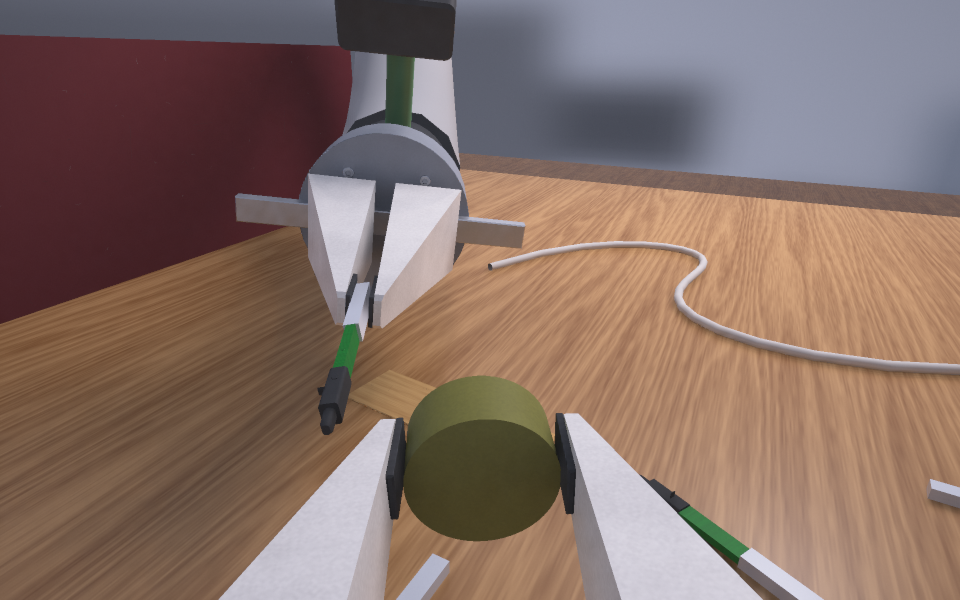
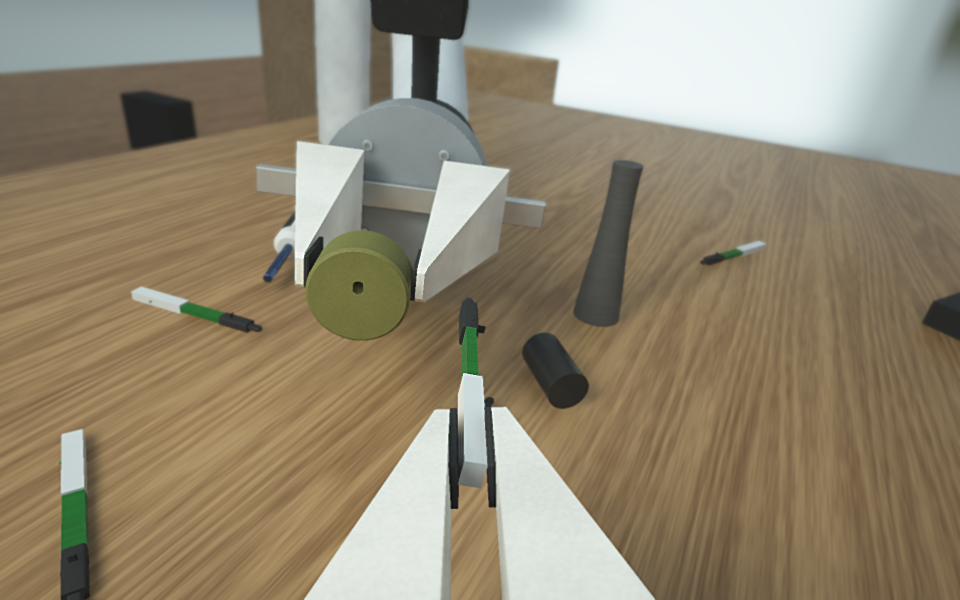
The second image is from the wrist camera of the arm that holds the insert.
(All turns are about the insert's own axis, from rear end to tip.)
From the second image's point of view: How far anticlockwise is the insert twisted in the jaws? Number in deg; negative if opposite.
-14

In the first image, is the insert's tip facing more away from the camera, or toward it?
toward

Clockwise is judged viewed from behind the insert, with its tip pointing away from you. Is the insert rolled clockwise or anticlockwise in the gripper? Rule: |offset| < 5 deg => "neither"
clockwise

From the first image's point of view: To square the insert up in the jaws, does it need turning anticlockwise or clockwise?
clockwise

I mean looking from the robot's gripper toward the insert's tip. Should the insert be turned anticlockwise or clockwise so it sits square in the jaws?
anticlockwise
